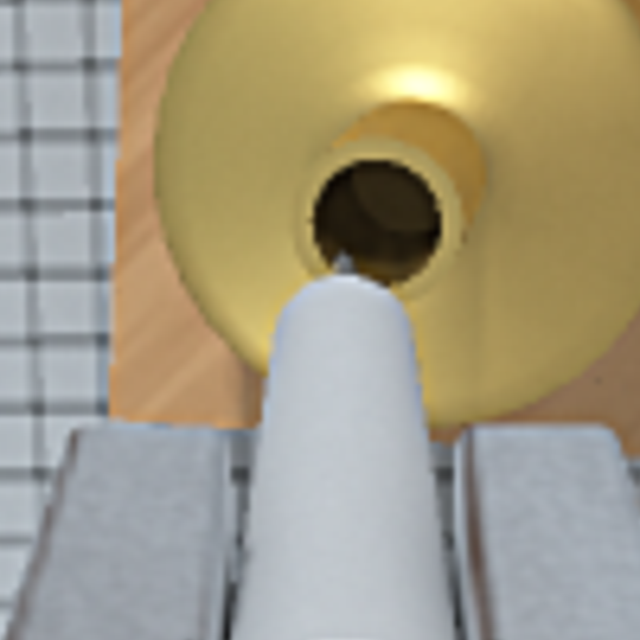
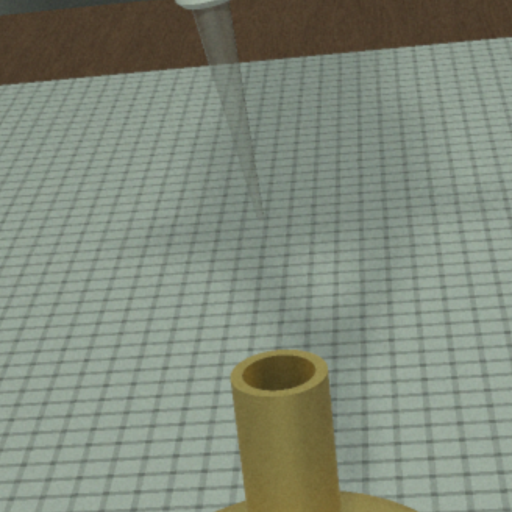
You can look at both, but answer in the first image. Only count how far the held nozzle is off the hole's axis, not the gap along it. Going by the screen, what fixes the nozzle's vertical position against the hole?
Bring it lower

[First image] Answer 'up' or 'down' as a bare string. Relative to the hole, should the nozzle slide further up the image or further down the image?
down

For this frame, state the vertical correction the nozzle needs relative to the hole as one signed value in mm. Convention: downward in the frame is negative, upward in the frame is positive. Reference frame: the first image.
-0.8 mm

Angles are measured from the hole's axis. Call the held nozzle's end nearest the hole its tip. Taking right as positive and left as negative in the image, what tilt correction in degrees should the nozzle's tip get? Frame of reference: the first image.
6°
